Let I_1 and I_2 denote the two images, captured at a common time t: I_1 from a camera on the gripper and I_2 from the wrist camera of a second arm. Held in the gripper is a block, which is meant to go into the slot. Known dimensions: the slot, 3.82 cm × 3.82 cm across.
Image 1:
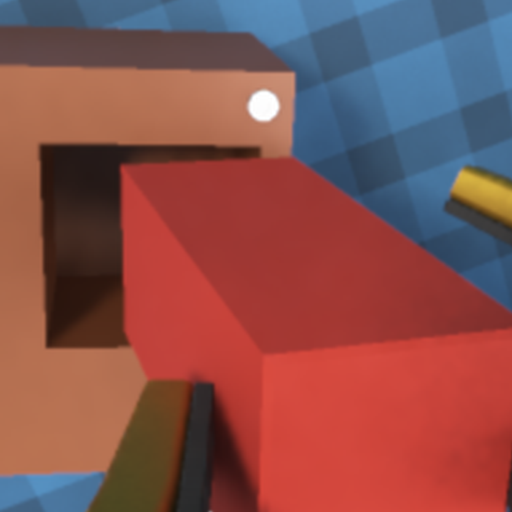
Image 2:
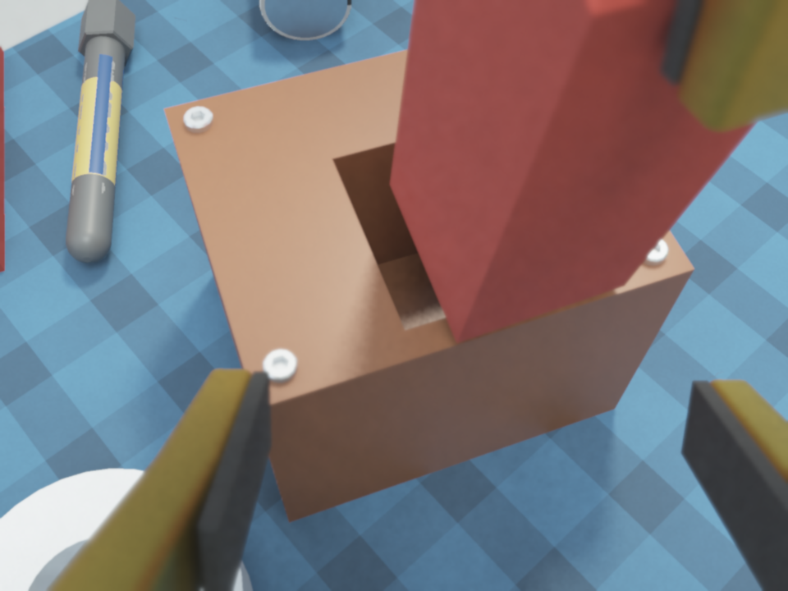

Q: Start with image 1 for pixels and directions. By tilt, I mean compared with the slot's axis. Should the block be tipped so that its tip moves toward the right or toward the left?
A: Its tip should move toward the right.
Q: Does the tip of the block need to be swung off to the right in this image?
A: Yes.
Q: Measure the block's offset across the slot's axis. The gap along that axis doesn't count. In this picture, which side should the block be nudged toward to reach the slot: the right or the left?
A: It should be nudged toward the left.
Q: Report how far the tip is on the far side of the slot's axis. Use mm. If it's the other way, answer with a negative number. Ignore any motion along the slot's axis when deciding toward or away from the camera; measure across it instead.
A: -0.3
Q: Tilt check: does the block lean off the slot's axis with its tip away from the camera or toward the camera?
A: Toward
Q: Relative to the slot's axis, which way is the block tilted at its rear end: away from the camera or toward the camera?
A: Away
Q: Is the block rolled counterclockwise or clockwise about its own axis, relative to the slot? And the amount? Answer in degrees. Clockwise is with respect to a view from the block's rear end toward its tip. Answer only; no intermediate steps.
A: 1.0 deg counterclockwise
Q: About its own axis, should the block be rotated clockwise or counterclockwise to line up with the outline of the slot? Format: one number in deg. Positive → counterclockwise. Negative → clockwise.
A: -1.0
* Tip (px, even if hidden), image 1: (207, 243)
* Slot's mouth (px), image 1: (151, 249)
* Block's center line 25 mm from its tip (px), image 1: (248, 293)
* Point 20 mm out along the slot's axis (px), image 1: (156, 288)
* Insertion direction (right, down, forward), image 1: [-0.14, -0.36, 0.92]
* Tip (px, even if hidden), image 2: (504, 236)
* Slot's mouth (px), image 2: (468, 210)
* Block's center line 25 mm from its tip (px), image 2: (537, 159)
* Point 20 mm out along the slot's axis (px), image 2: (479, 133)
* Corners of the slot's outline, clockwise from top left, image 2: (332, 158), (521, 108), (613, 265), (404, 330)
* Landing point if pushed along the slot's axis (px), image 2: (502, 249)
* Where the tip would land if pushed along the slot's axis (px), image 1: (205, 237)
